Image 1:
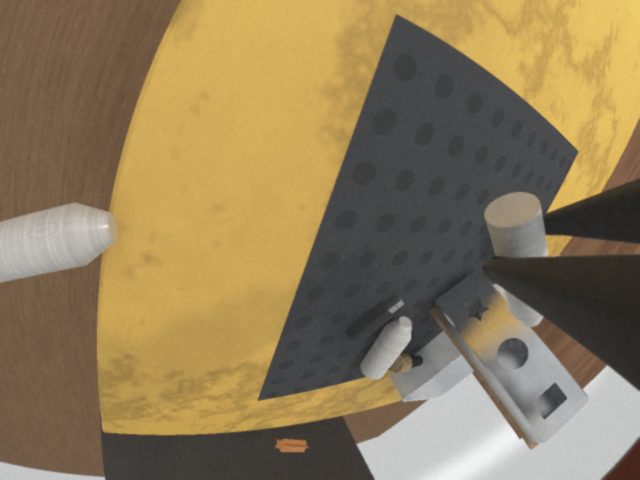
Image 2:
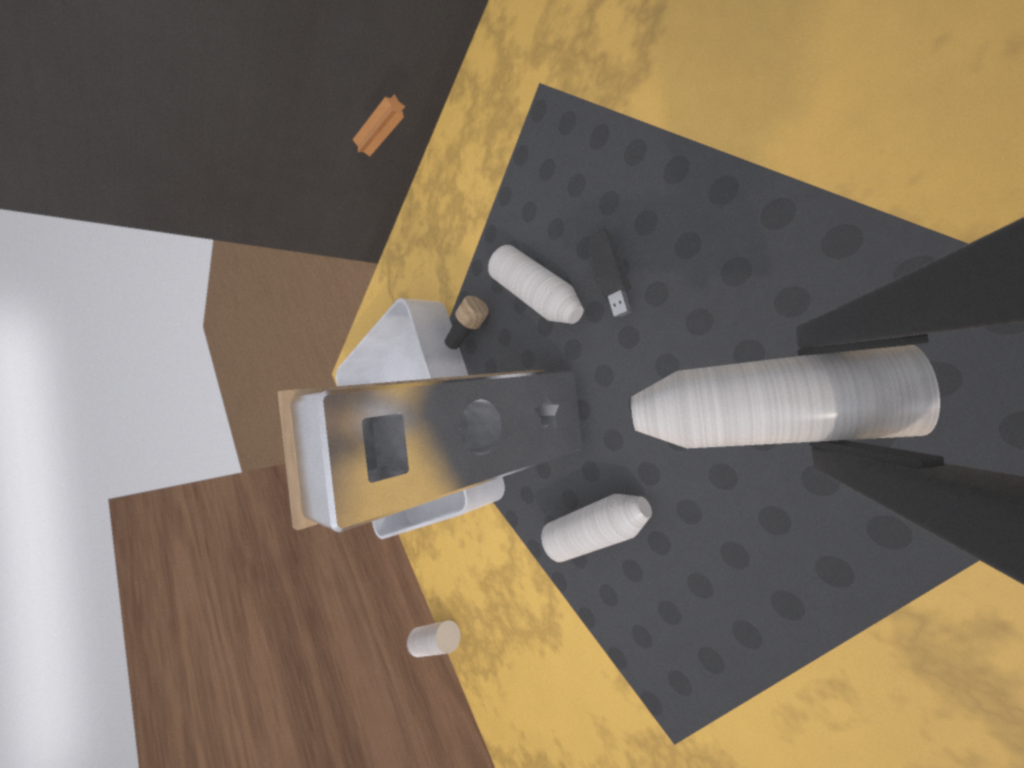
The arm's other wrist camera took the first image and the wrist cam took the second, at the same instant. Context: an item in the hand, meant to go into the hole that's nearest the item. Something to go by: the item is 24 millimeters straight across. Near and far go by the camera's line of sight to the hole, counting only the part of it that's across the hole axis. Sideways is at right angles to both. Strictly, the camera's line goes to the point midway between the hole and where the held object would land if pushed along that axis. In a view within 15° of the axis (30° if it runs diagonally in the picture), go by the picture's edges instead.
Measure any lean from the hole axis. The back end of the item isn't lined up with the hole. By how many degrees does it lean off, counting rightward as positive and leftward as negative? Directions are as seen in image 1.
-21°
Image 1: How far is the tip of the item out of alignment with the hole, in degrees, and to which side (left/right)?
21 degrees, right
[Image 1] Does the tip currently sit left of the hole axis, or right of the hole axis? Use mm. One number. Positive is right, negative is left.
-0.2
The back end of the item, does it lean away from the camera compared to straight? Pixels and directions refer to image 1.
Yes
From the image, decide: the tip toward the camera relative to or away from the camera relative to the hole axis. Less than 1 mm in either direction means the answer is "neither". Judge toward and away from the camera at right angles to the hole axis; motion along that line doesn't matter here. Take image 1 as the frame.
toward
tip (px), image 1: (531, 318)
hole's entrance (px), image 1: (513, 353)
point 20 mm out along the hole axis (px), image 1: (517, 345)
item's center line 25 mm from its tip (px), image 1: (527, 286)
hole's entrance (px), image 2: (481, 427)
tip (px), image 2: (634, 413)
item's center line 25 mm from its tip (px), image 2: (719, 405)
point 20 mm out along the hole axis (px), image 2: (512, 426)
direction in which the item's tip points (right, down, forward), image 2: [-0.92, 0.12, 0.38]
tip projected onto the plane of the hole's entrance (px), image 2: (478, 418)
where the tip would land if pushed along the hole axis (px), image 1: (509, 358)
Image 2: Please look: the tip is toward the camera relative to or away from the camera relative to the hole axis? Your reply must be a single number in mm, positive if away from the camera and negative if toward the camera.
-2.0
